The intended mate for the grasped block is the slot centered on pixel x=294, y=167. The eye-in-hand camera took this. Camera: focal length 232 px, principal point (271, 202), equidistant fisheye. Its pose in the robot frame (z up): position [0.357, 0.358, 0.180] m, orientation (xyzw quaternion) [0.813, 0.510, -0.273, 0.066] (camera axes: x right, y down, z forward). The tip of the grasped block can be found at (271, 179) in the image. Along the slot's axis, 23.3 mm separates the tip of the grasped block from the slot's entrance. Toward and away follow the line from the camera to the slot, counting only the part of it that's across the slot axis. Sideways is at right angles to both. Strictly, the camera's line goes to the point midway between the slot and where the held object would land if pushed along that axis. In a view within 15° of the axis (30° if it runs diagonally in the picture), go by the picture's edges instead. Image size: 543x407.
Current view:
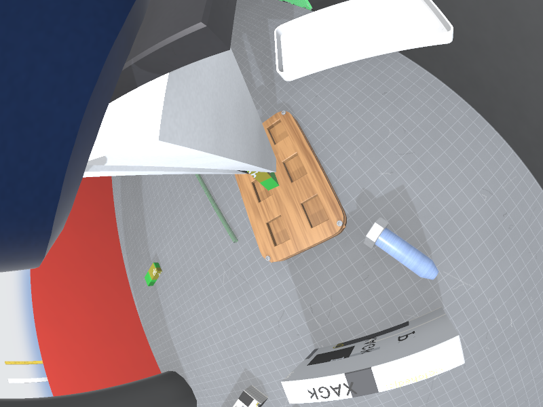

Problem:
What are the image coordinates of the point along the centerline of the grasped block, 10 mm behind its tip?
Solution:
(266, 174)

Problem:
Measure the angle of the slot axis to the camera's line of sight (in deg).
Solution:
32°

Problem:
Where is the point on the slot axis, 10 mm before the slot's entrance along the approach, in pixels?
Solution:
(288, 163)

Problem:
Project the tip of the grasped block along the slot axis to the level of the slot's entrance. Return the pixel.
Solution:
(285, 186)

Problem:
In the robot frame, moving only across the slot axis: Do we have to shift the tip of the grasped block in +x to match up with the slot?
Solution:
No

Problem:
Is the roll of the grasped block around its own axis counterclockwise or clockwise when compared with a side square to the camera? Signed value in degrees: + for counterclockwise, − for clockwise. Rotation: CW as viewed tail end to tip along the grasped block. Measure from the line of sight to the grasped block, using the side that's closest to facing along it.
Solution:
-22

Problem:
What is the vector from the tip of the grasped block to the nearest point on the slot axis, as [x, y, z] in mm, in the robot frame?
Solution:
[-11.4, 14.3, 0.0]

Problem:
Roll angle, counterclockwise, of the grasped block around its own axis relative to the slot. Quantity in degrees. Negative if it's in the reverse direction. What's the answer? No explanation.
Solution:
-2

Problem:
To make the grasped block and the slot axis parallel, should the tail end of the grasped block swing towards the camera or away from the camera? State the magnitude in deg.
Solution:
Away, 6°

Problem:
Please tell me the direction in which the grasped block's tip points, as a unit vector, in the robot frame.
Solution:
[0.01, -0.20, -0.98]

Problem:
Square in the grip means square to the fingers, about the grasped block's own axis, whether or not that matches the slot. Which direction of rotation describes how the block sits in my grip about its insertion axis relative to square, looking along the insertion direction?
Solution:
Counterclockwise

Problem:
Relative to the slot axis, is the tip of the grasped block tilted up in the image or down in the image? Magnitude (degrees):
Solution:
Down, 10°

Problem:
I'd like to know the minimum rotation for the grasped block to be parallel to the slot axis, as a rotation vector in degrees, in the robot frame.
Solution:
[12, 1, 0]
